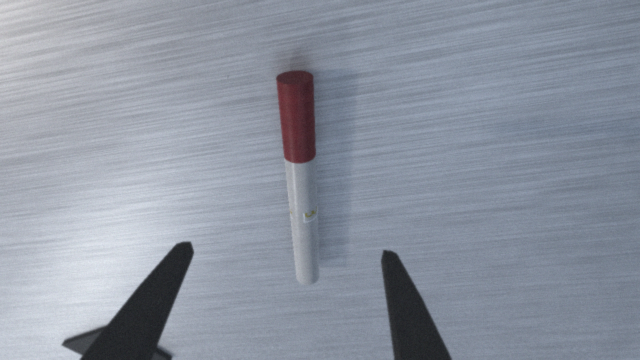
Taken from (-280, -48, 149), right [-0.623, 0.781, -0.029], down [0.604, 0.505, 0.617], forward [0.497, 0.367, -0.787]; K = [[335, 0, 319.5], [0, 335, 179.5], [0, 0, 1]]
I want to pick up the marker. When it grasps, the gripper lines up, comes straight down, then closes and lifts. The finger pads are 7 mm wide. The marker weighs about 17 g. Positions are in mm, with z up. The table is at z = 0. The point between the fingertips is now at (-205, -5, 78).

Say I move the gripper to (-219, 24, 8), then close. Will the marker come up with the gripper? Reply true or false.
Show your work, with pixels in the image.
Open fingertips: (302, 149) and (425, 154)
Their height above the table: 8 mm
Way in: a finger hits the marker at (298, 153).
Answer: false
